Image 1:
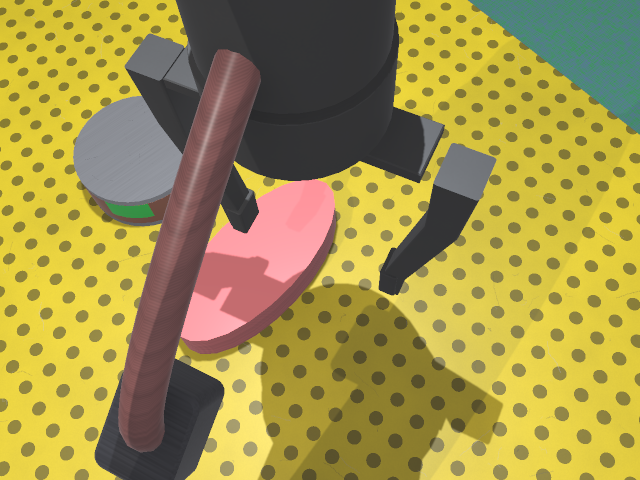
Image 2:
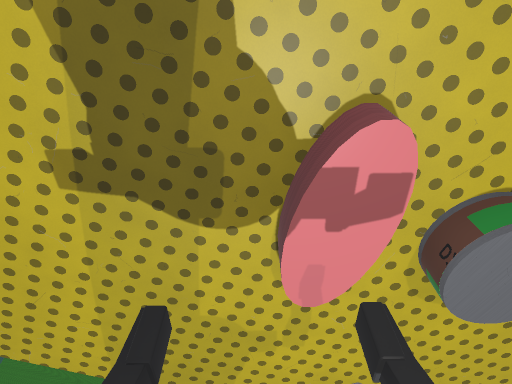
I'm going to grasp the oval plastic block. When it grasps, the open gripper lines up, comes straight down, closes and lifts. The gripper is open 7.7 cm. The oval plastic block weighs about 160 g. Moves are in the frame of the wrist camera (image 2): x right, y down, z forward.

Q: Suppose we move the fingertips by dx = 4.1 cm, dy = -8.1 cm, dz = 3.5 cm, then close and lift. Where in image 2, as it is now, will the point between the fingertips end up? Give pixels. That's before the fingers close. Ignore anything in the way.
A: (340, 134)

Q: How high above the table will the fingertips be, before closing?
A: 1.5 cm

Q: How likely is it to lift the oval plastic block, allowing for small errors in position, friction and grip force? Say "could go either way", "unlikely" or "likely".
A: could go either way
